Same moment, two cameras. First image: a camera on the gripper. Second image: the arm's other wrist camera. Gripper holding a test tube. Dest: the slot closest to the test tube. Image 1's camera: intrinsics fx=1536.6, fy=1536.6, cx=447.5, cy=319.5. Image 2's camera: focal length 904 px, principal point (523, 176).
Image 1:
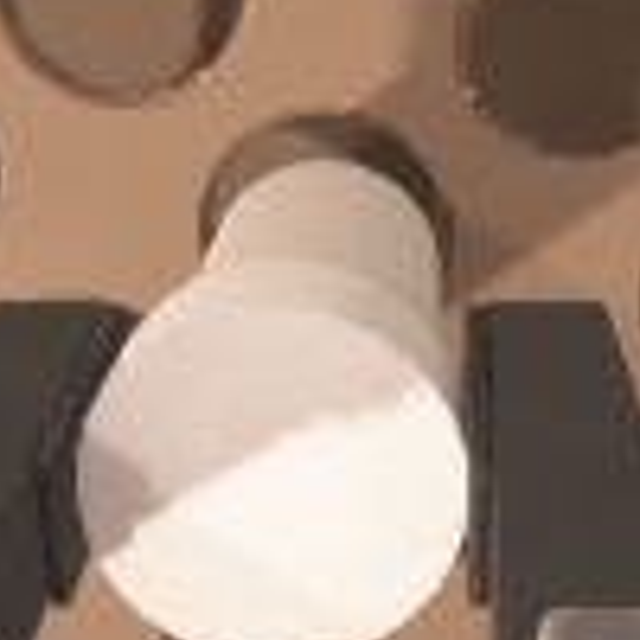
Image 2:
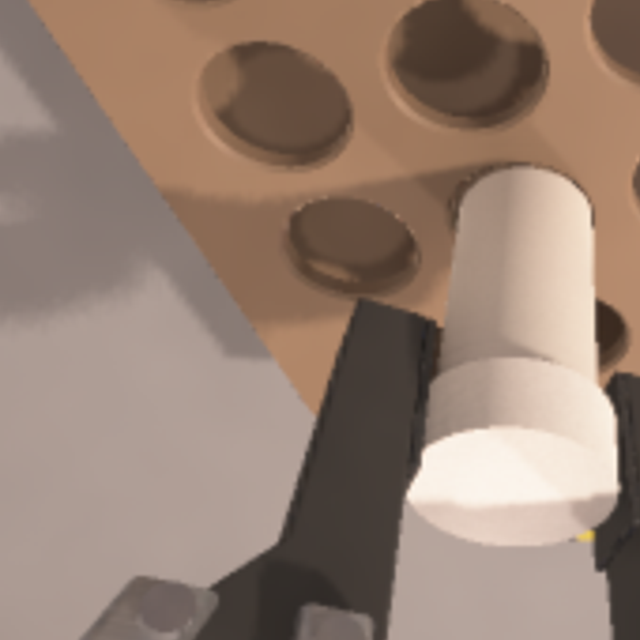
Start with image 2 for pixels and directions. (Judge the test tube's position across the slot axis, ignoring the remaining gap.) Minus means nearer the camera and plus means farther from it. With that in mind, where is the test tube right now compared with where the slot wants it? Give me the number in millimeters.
-2.8 mm
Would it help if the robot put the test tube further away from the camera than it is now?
Yes
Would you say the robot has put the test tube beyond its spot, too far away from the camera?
No
